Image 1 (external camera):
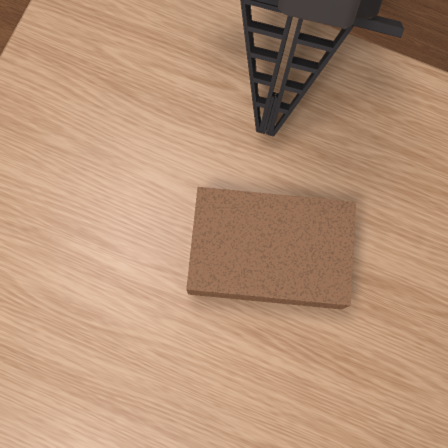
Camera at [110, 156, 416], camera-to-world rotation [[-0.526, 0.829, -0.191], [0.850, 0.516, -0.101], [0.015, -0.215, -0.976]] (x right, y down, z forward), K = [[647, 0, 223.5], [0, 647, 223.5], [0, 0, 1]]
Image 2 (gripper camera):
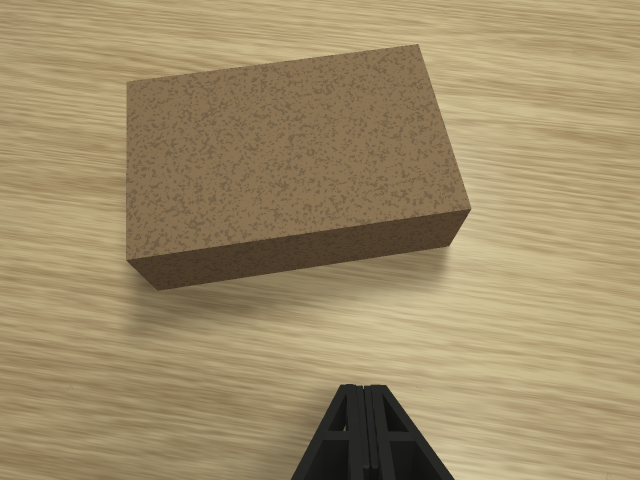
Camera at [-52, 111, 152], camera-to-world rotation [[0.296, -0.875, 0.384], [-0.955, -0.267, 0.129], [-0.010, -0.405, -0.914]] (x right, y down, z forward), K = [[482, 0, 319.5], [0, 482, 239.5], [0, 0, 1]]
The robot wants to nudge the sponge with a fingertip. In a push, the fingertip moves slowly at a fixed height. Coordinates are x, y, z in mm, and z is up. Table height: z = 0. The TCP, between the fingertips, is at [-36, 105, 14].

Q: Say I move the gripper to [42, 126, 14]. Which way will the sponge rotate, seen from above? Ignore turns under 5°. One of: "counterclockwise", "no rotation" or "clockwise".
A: counterclockwise

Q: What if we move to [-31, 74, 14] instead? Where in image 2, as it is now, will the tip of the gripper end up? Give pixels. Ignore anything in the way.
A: [480, 417]

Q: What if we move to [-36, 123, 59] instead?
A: [288, 347]

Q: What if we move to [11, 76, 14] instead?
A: [495, 276]

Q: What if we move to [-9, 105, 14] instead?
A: [386, 307]
